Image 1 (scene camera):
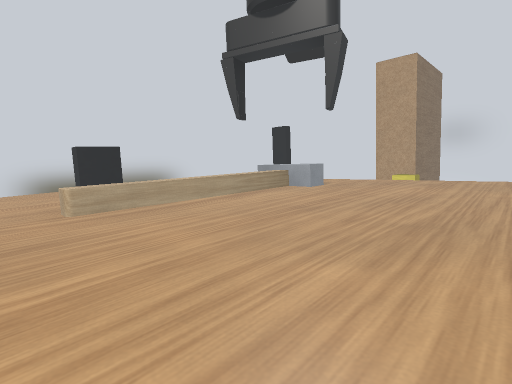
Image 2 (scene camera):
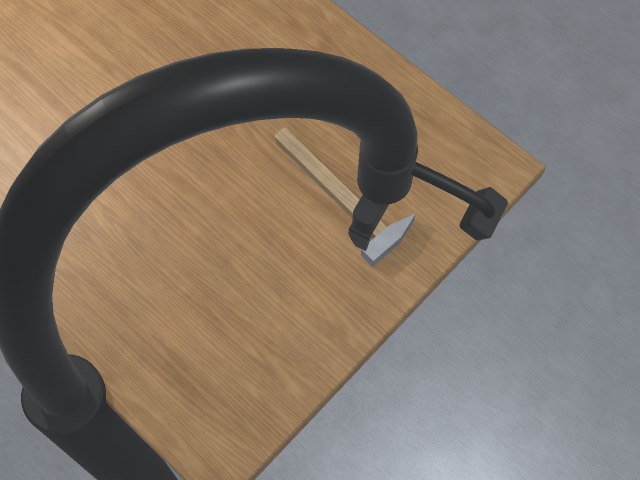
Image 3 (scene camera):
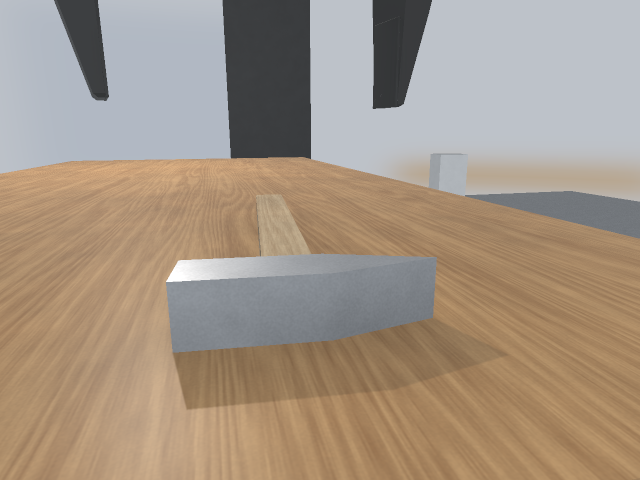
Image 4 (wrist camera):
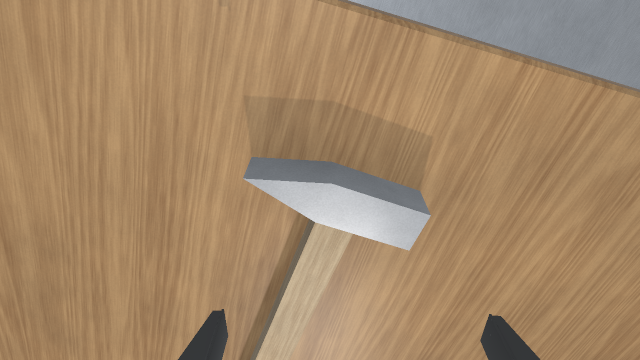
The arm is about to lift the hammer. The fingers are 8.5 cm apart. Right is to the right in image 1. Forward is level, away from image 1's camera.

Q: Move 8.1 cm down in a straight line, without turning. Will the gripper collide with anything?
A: Yes
